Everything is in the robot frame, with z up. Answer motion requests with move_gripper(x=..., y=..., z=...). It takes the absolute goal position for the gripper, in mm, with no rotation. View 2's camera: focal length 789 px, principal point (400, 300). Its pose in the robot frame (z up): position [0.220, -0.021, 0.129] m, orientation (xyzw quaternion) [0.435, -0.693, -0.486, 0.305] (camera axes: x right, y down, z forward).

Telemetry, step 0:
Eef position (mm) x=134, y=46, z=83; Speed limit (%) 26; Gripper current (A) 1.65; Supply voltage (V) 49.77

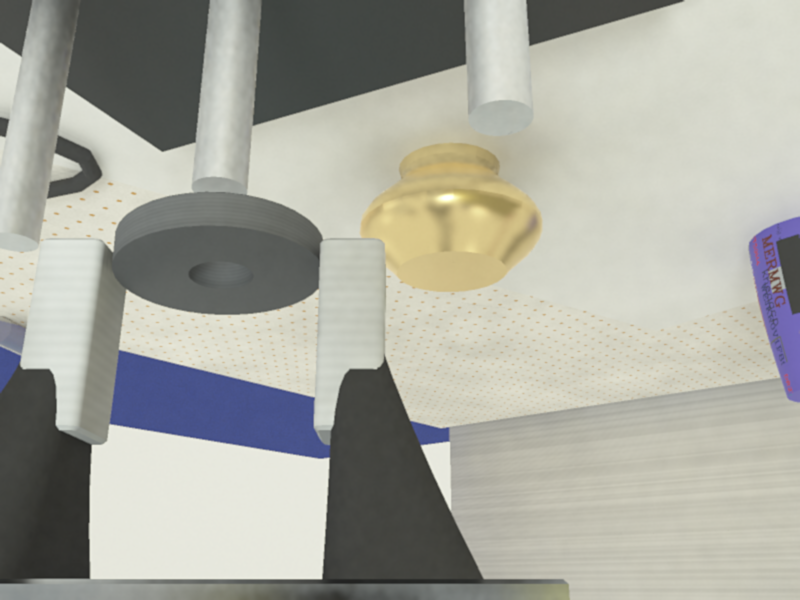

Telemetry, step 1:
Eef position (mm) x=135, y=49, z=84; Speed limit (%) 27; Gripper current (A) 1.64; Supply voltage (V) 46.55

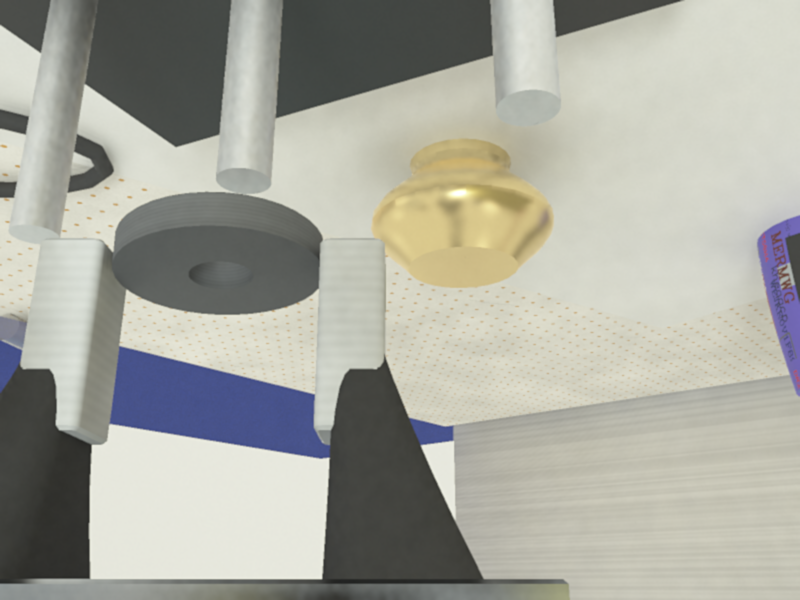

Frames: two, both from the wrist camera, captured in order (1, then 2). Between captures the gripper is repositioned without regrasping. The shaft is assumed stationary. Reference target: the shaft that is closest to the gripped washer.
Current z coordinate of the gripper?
84
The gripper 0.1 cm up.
move_gripper(x=135, y=49, z=85)
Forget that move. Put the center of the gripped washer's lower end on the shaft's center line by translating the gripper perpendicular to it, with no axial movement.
move_gripper(x=134, y=47, z=84)
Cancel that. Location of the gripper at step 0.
x=134, y=46, z=83
